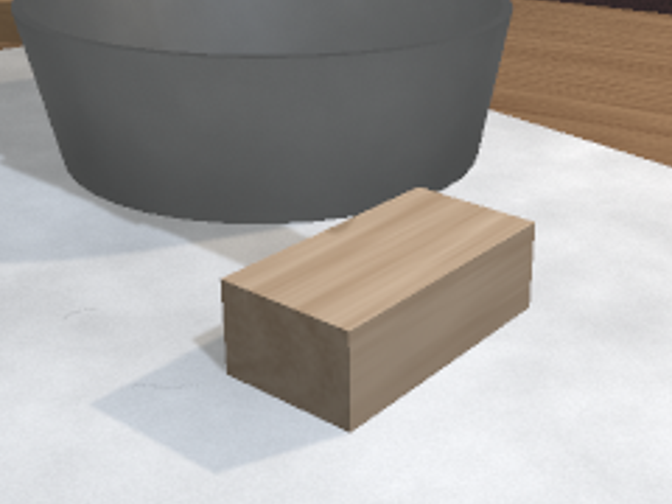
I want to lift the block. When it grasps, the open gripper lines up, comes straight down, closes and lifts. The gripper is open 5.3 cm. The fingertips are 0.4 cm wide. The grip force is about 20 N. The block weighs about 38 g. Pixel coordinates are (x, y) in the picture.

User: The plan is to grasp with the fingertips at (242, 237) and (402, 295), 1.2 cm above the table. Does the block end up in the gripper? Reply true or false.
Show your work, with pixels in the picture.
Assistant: Way in: a finger hits the block at (413, 249).
Answer: false
